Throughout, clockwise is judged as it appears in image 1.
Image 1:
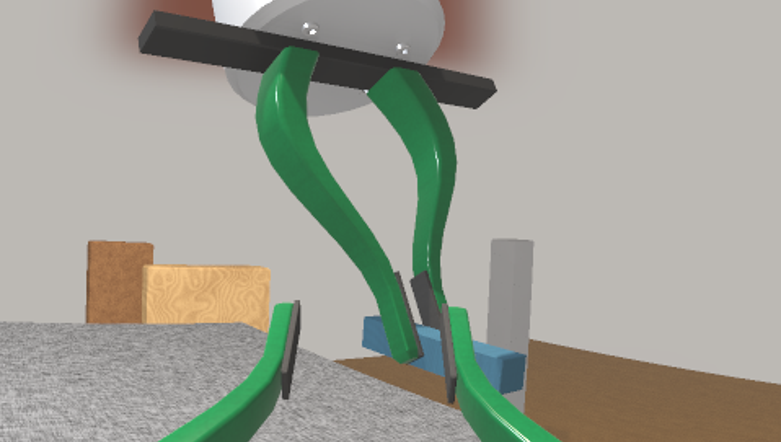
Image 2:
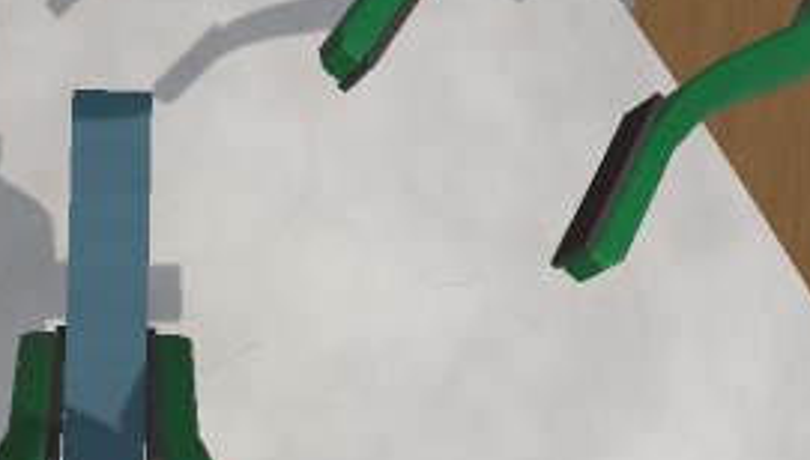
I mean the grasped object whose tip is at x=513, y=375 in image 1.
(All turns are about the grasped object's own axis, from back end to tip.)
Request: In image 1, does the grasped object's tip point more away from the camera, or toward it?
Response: Toward
